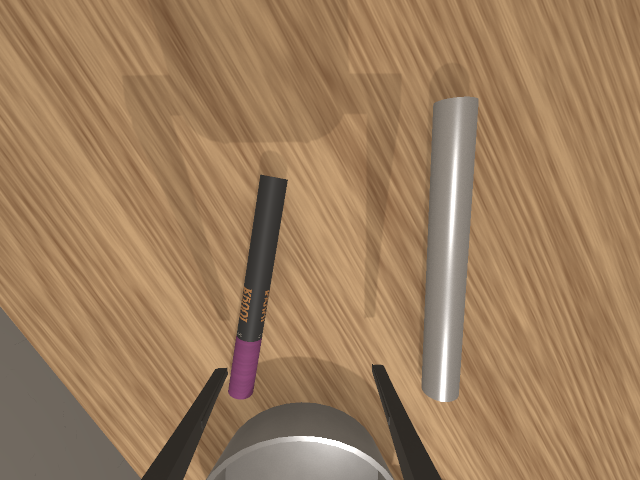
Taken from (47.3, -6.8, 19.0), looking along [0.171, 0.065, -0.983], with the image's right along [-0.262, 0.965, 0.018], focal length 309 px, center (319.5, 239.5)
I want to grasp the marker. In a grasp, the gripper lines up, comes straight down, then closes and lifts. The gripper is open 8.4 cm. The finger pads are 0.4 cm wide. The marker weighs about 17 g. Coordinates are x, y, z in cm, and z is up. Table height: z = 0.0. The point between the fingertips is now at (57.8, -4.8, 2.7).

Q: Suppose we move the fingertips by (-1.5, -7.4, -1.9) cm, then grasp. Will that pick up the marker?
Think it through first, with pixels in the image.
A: Open fingertips: (123, 304) and (259, 301)
Their height above the table: 0.8 cm
Way in: a finger hits the marker at (258, 302).
Answer: No.

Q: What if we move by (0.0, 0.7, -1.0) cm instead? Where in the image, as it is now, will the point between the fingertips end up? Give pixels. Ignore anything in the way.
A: (311, 361)

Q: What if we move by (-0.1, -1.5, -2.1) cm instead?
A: (279, 343)
